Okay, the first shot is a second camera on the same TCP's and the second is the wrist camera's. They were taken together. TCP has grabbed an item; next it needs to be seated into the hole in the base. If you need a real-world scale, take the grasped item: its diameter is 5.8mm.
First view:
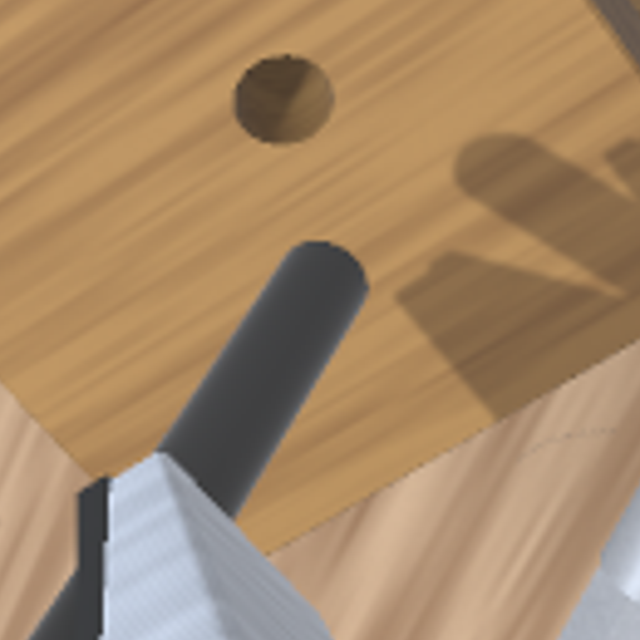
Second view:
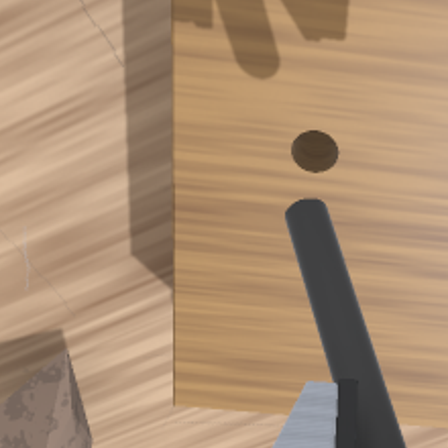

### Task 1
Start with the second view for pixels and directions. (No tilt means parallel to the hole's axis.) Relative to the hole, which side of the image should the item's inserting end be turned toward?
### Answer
Right
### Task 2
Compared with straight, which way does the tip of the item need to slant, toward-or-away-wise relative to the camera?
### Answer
Away from the camera
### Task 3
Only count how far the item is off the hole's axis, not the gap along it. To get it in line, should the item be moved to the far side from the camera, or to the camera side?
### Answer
To the far side from the camera, 2.0 mm.
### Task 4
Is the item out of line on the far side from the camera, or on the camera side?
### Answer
On the camera side, 2.0 mm.
